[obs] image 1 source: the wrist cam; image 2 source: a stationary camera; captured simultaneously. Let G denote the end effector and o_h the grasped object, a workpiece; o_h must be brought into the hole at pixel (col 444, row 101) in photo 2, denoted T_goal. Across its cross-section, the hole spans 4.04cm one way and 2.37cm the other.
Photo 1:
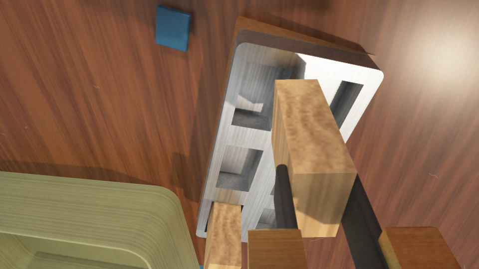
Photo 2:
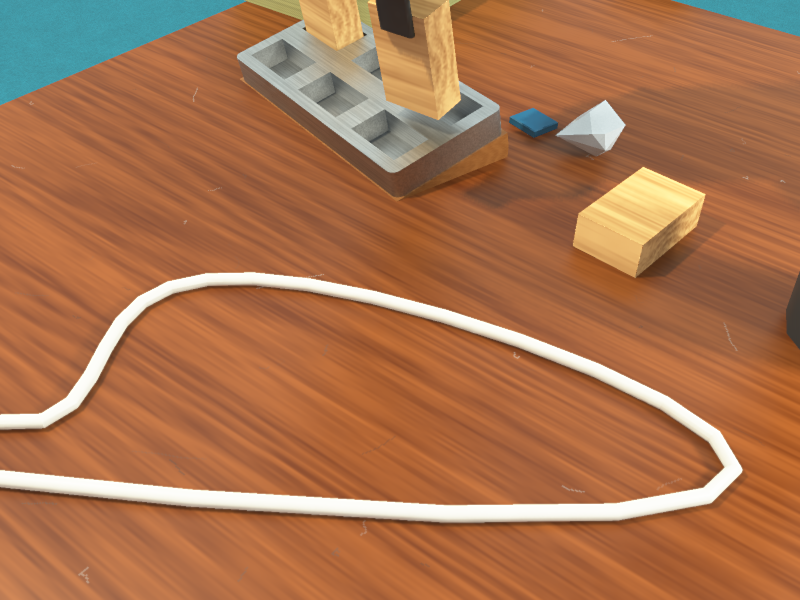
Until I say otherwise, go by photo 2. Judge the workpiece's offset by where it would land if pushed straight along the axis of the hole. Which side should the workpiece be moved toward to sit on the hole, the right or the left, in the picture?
right
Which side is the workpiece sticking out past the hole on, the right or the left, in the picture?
left
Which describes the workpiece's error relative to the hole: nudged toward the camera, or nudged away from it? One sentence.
It's nudged toward the camera.
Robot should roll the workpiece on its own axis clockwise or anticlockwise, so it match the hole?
clockwise
